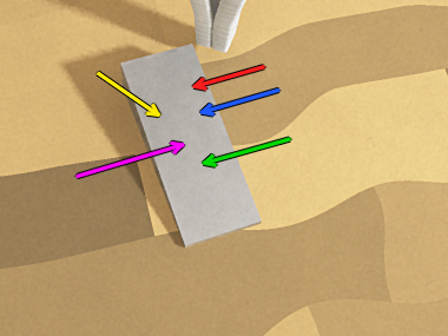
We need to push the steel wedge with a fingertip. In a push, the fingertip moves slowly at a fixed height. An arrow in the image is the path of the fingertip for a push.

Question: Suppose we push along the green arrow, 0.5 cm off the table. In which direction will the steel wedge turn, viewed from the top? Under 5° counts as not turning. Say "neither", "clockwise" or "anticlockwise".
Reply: clockwise
